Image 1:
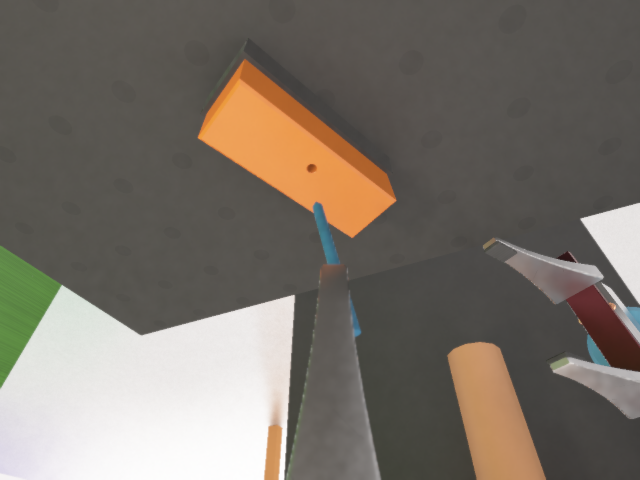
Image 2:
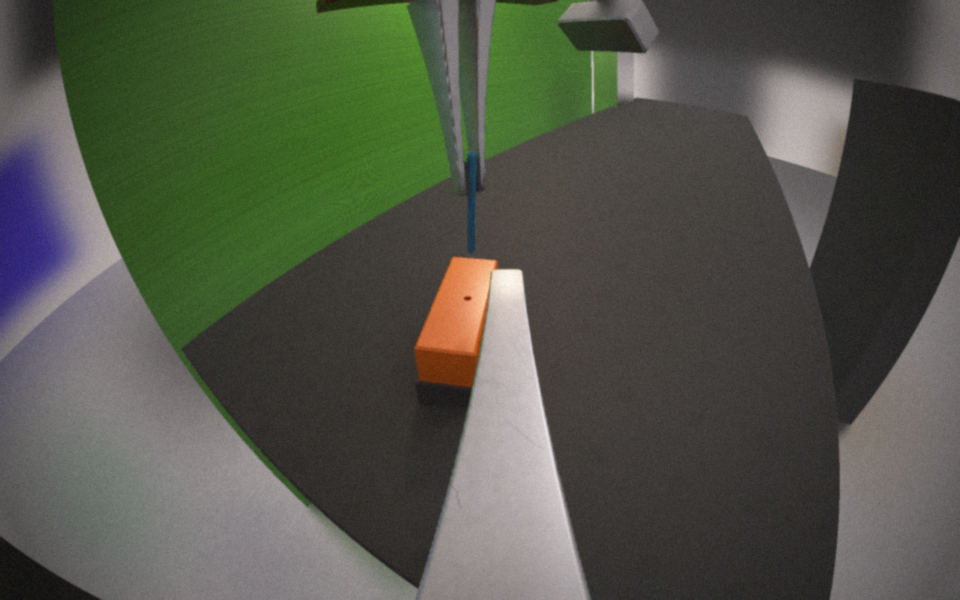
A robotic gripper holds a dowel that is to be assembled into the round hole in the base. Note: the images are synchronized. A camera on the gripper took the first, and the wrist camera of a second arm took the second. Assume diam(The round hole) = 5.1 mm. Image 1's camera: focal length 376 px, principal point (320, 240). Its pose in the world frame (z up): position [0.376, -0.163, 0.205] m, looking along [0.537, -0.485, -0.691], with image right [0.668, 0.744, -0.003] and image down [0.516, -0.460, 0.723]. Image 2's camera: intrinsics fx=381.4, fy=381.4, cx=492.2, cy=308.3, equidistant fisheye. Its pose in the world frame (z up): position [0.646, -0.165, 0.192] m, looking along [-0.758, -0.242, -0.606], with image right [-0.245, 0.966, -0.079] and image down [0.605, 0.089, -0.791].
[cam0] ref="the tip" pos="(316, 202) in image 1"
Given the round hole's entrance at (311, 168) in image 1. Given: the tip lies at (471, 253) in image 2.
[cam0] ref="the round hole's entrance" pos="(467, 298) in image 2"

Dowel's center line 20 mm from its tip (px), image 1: (325, 234)
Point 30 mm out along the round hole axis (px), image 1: (315, 204)
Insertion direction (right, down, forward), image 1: [-0.07, -0.67, 0.74]
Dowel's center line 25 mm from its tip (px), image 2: (471, 219)
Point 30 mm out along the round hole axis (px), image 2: (466, 258)
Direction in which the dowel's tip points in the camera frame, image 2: [-0.04, 0.69, 0.72]
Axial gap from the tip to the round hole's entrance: 33 mm
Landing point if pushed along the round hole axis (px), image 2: (471, 297)
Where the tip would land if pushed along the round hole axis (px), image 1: (312, 163)
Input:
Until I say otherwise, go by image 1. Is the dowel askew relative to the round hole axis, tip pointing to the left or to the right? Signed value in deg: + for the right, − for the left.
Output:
-7
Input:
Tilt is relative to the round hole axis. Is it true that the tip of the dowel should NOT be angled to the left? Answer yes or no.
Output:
yes
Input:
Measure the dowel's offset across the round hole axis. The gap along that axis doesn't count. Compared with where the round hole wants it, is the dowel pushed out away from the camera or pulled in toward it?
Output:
Pulled in
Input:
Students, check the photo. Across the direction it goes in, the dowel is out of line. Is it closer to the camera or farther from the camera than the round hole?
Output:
Closer
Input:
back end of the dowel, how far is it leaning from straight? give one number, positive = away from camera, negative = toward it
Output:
+4°
